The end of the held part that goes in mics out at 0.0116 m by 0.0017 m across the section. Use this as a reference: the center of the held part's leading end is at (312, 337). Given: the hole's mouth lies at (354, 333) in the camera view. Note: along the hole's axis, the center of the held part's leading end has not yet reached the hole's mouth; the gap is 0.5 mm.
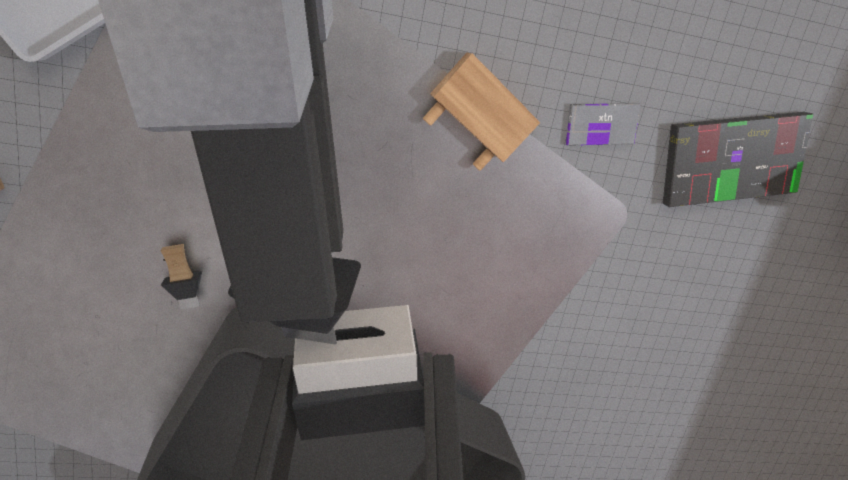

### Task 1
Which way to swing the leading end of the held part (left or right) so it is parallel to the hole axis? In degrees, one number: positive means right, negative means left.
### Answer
-2
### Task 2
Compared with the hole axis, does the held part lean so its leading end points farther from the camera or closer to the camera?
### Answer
Farther
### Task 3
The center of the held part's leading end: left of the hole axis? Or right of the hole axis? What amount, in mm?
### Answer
8.9 mm left
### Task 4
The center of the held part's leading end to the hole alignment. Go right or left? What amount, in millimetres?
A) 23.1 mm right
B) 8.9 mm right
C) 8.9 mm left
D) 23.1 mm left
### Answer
B
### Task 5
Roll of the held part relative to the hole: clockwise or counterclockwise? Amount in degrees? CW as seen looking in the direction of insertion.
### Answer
17° clockwise
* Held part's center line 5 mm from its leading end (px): (308, 324)
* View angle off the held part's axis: 34°
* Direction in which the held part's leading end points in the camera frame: [0.00, 0.67, 0.74]
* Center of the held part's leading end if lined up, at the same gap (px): (353, 331)
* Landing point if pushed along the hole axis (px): (312, 339)
